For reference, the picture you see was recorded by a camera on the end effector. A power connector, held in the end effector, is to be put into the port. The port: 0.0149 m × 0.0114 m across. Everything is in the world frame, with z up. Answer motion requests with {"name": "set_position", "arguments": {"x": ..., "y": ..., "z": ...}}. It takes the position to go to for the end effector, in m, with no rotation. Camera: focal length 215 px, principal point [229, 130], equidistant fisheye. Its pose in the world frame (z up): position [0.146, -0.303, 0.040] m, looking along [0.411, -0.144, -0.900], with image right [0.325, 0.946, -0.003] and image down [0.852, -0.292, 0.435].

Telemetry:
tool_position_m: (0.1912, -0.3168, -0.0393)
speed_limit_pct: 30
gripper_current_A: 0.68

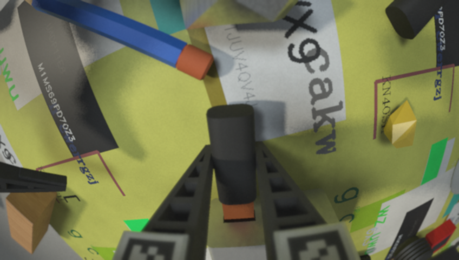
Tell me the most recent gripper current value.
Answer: 0.68 A
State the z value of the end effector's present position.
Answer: -0.0393
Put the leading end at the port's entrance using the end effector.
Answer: {"name": "set_position", "arguments": {"x": 0.1932, "y": -0.3173, "z": -0.0397}}
